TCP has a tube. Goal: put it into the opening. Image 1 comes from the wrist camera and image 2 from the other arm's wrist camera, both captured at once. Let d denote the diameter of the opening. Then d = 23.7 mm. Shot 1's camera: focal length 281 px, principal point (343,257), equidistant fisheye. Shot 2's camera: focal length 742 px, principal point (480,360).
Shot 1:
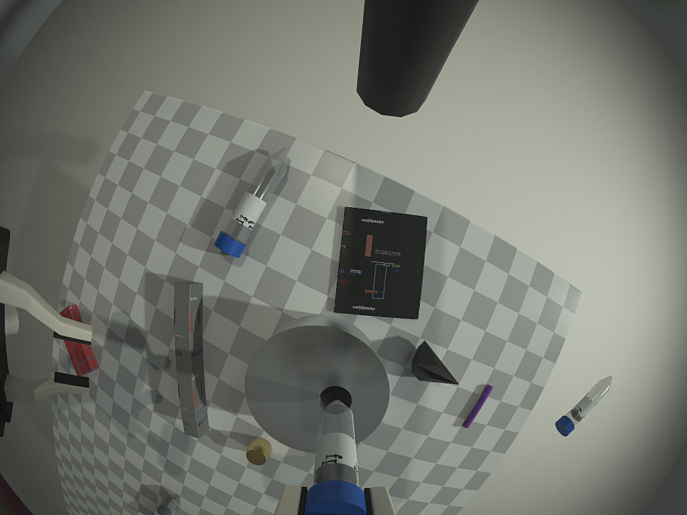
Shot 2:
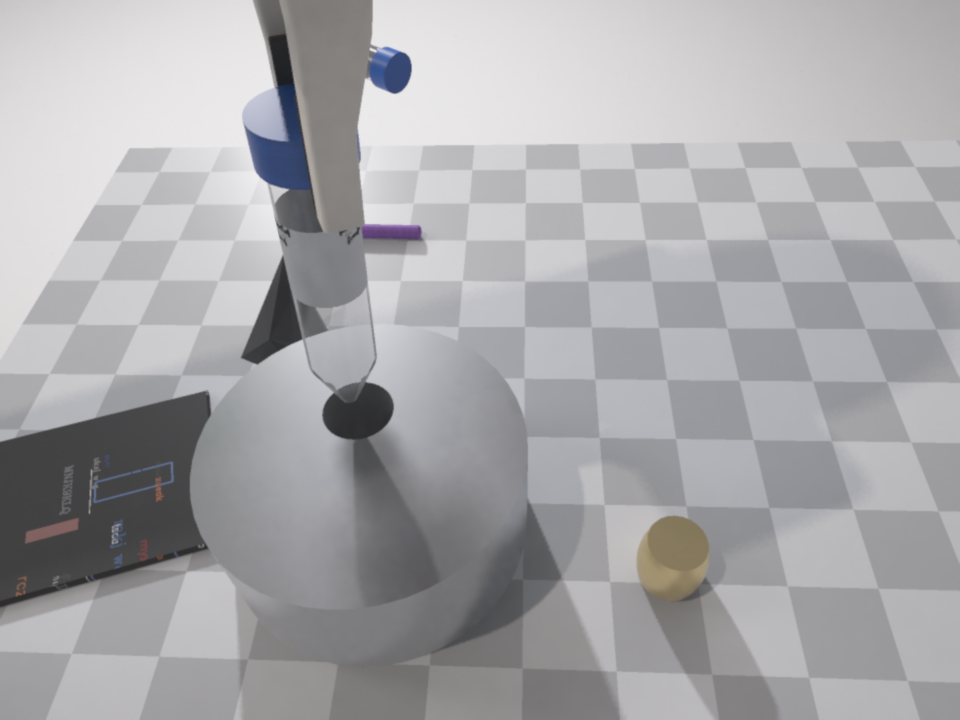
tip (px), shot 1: (336,402)
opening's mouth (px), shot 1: (335,400)
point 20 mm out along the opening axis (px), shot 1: (335,413)
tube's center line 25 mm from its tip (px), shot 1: (336,422)
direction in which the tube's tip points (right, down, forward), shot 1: [-0.01, -0.01, 1.00]
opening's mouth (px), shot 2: (358,409)
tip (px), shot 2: (349,396)
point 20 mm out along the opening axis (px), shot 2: (347,371)
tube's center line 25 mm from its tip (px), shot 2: (340,343)
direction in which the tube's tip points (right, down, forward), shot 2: [-0.02, 0.67, 0.74]
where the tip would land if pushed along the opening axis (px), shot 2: (352,408)
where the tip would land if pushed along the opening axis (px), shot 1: (337,398)

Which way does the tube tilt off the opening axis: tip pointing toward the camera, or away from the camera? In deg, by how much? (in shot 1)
4° toward

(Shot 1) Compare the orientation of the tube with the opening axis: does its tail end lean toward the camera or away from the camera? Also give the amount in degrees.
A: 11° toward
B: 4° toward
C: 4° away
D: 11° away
C

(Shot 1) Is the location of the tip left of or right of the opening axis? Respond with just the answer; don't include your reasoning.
right

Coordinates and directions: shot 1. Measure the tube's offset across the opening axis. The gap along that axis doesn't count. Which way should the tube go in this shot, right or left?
It should go left.

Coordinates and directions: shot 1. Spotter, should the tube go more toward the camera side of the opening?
No
